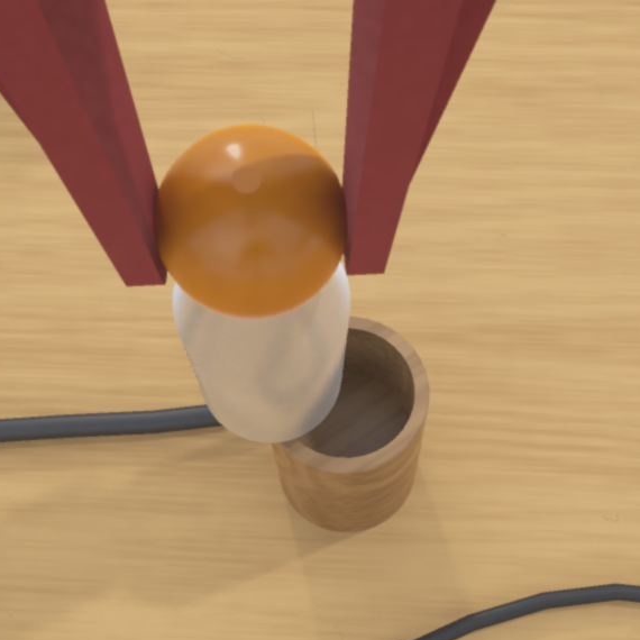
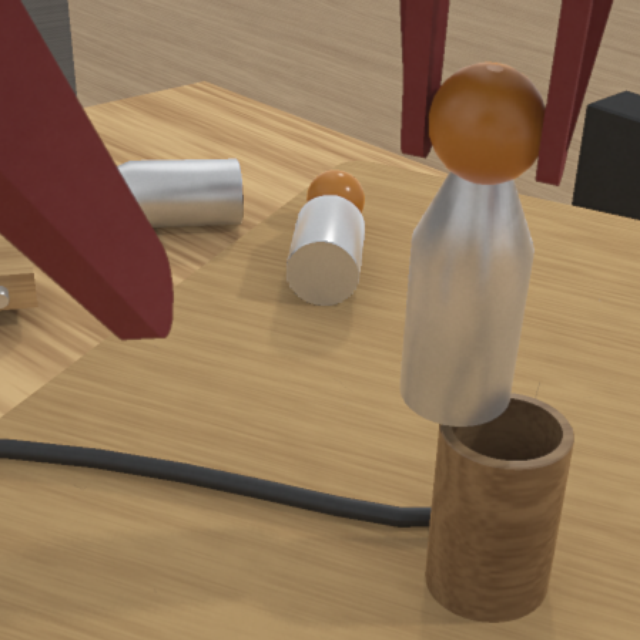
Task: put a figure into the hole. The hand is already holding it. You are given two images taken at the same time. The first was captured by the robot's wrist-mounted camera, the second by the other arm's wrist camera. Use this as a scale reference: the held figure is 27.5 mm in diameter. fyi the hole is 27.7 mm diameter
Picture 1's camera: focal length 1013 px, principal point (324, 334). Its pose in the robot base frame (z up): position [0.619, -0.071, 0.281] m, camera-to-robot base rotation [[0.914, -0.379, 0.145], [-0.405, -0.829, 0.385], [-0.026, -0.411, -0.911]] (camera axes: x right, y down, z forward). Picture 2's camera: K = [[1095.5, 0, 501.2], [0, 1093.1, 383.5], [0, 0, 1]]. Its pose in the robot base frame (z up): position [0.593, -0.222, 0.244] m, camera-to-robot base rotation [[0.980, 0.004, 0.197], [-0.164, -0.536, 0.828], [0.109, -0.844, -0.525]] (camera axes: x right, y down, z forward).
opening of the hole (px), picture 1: (345, 391)
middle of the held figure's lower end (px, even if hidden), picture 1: (270, 373)
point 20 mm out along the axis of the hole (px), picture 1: (344, 351)
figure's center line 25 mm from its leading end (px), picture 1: (266, 334)
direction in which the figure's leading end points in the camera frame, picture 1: [-0.02, 0.30, 0.95]
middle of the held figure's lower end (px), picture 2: (455, 391)
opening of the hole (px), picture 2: (507, 427)
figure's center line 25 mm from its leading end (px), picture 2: (465, 308)
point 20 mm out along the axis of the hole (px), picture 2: (516, 358)
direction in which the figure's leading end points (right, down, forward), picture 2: [-0.12, 0.77, 0.62]
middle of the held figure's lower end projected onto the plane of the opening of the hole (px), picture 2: (453, 411)
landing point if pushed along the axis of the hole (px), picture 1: (273, 385)
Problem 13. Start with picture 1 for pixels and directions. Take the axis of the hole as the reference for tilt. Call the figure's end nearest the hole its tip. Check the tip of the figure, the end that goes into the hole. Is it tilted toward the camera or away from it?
Away from it
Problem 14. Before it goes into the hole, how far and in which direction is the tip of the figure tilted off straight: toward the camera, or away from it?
6.8° away from the camera
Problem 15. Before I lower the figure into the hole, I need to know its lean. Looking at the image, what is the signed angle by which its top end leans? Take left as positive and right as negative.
-1.7°
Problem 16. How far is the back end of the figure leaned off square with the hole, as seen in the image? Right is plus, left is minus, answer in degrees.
1.7°
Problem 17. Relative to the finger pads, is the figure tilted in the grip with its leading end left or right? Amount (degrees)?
0.0°
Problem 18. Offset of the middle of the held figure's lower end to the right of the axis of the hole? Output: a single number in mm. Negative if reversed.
-14
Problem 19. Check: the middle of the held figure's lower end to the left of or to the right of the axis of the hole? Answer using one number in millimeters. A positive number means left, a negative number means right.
14
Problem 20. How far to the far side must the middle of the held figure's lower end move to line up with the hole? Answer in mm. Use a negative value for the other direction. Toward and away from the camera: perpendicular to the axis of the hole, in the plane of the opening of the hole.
-3
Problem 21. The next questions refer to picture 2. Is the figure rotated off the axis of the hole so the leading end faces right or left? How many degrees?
1.1° left
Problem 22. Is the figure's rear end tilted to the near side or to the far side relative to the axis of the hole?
near side
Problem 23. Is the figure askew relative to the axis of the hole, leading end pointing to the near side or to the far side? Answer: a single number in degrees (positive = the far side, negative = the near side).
6.9
